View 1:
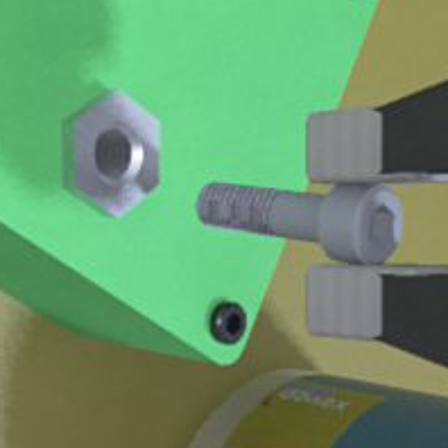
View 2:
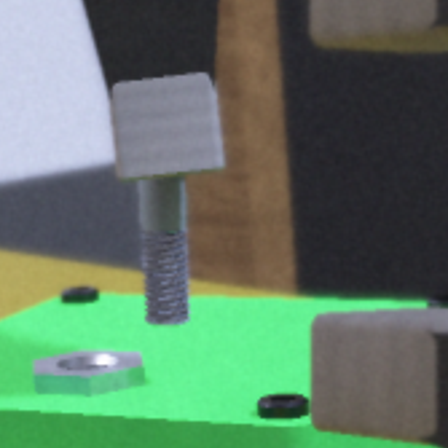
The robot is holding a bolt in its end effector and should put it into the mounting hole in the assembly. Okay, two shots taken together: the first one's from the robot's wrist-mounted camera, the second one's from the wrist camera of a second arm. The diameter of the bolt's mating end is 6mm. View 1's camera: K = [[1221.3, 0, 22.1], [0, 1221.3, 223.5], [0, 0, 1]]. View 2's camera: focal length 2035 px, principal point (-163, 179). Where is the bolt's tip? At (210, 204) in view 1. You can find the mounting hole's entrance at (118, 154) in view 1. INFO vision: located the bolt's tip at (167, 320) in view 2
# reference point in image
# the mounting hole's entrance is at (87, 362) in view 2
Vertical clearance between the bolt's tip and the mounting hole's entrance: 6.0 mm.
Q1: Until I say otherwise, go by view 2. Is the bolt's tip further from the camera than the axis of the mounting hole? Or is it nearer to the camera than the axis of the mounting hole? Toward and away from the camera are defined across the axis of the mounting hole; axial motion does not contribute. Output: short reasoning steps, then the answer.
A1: View 2: tip at (167, 320), mounting hole at (87, 362)
View 1: tip at (210, 204), mounting hole at (118, 154)
Let g be the gap along the axis, d the offset away from view 2's camera, and s the offset to the right in view 2
s ≈ 10.7 mm
In view 2 it looks 4.5 mm out along the axis: 0.98 g + 0.22 d = 4.5
In view 1 it looks 6.3 mm across the axis (down is positive): -1.0 d + 0.01 s = 6.3
Solving: g = 6.0 mm, d = -6.2 mm
Answer: nearer
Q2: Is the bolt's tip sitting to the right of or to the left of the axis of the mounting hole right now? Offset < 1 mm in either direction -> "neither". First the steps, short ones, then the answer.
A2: Tip at (167, 320), mounting hole at (87, 362)
Gap along the axis ≈ 6.0 mm
Pushed straight in, it lands at (171, 367)
Its miss has a component of 83.4 px to the right
Scale that way ≈ 7.82 px/mm
Offset = 83.4 / 7.82 = 10.7 mm
Answer: right
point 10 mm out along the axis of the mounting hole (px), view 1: (173, 154)
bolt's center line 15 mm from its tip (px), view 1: (303, 216)
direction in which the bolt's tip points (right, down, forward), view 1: [-0.62, -0.11, 0.77]
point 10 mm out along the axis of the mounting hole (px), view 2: (81, 287)
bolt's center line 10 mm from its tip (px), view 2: (164, 244)
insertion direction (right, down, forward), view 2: [0.10, 0.99, 0.12]
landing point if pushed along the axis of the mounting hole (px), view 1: (177, 202)
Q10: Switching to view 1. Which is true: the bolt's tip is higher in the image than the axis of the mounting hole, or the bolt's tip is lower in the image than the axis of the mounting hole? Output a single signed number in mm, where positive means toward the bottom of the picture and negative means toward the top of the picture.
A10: 6.0
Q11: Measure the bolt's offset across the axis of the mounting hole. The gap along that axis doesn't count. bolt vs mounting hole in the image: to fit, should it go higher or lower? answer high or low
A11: high
